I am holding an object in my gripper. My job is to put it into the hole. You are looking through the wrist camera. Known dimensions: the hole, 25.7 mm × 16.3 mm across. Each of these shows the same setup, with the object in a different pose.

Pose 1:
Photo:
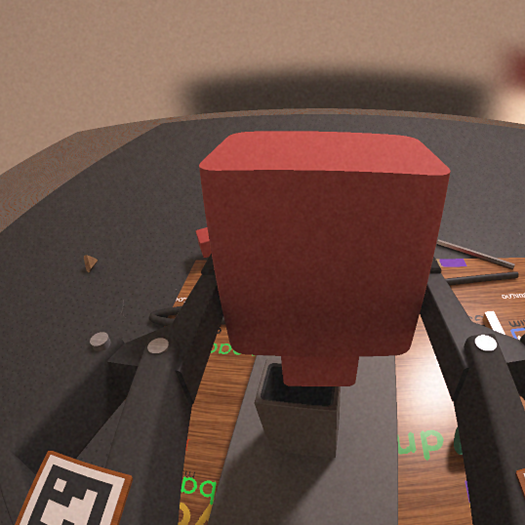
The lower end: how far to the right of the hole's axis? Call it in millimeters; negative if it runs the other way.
8.1
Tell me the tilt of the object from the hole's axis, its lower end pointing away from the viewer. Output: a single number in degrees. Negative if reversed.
-2
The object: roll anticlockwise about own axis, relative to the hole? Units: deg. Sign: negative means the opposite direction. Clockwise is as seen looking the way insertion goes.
7
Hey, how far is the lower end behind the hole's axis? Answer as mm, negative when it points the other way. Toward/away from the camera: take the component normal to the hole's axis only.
0.1
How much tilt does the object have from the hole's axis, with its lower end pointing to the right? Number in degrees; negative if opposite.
-2

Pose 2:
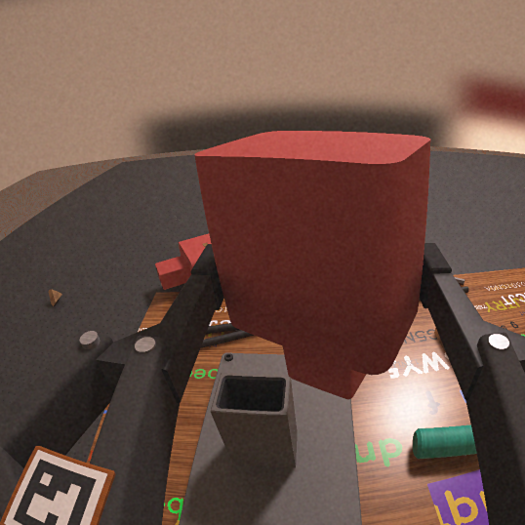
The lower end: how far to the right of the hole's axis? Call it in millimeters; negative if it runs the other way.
30.2
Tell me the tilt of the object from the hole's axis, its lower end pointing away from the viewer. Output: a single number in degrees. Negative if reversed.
-1
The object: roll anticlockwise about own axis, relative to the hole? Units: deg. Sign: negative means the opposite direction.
-29
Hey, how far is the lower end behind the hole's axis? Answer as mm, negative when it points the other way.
-9.1
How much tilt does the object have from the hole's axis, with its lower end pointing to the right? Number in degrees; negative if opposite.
3

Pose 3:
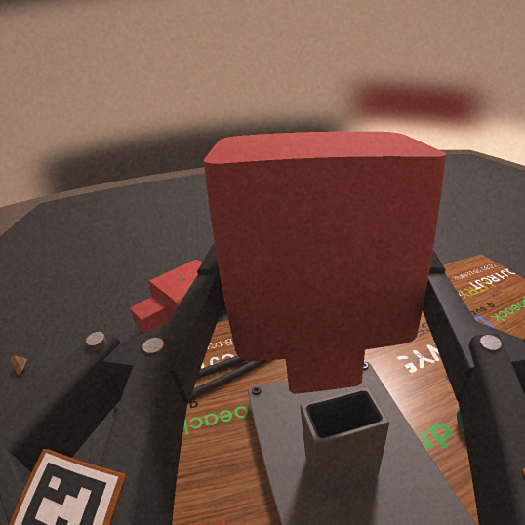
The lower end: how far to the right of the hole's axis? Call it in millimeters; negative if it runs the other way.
-8.0
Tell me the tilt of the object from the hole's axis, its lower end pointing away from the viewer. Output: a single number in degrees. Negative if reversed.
2
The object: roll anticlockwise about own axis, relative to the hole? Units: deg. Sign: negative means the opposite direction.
-9
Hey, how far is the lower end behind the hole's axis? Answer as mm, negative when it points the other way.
0.5
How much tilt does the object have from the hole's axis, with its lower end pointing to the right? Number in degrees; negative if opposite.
-1
